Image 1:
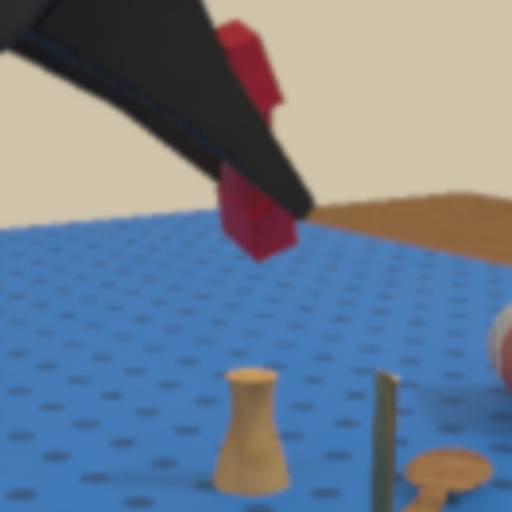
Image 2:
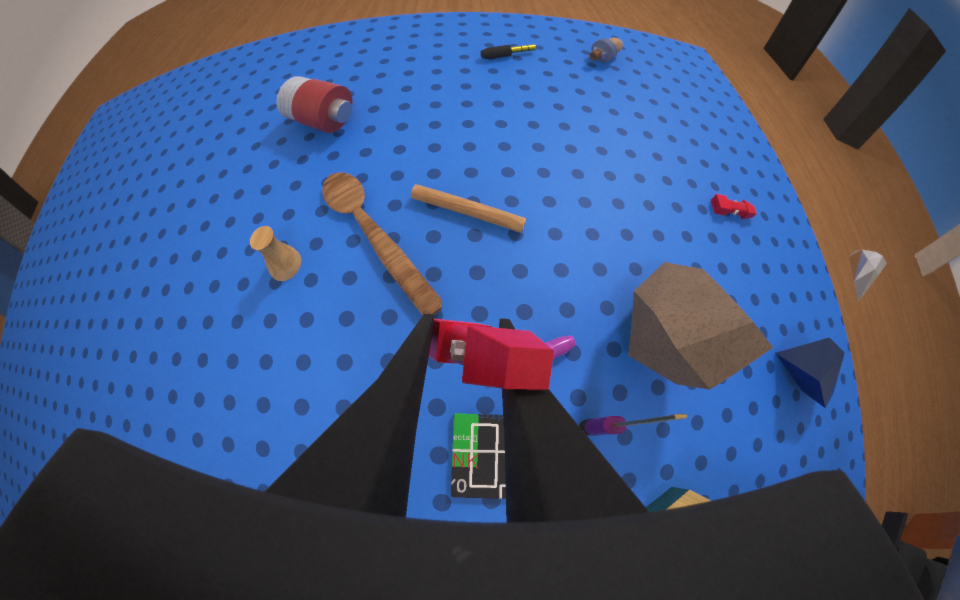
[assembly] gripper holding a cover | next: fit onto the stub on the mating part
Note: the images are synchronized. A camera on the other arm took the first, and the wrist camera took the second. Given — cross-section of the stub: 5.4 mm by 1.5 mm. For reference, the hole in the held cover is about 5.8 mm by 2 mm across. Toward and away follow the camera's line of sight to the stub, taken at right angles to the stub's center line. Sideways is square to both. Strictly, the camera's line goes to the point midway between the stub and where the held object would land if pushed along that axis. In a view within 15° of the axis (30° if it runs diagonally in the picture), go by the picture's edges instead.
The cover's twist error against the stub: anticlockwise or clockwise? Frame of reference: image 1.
The twist error is anticlockwise.
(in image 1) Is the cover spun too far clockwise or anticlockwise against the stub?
anticlockwise
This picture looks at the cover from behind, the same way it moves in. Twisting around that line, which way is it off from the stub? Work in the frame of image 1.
Counterclockwise.
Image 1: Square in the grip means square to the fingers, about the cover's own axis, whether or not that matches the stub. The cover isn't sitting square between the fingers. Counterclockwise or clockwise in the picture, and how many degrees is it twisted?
Clockwise, 3°
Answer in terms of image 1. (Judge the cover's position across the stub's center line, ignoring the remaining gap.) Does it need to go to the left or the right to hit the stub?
right
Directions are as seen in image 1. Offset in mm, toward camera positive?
-74.9 mm
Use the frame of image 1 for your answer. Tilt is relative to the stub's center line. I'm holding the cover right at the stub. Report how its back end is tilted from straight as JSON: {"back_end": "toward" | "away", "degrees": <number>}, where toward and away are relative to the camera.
{"back_end": "toward", "degrees": 27}
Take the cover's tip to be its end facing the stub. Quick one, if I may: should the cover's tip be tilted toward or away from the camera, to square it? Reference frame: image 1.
Toward
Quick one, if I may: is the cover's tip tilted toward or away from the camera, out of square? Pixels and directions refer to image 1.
Away
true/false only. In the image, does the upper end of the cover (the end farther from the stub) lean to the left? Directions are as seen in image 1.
true
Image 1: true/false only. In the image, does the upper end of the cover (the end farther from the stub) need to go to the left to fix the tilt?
false
